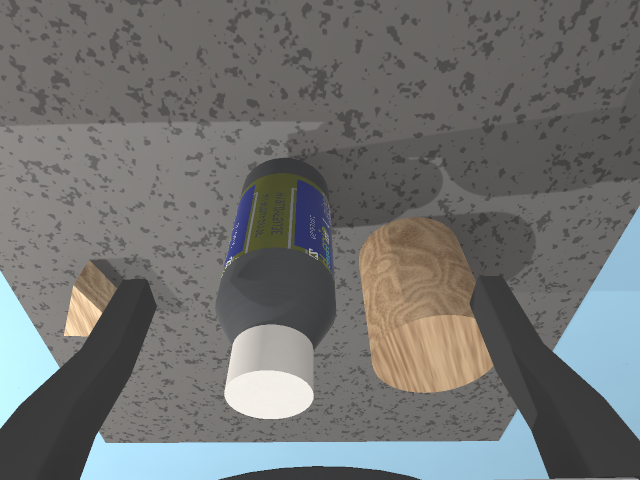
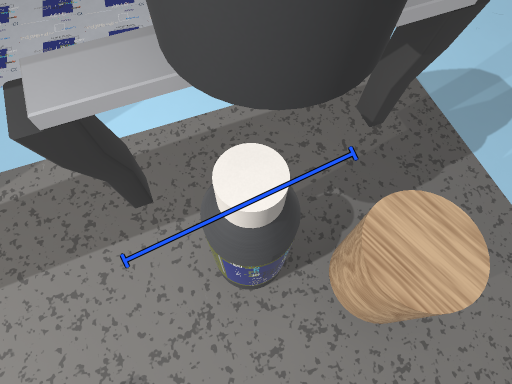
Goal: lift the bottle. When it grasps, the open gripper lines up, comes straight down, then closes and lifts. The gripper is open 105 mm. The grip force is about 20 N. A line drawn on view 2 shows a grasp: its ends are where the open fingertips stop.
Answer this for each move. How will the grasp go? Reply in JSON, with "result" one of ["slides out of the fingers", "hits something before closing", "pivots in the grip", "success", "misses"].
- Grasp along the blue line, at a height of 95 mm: {"result": "success"}
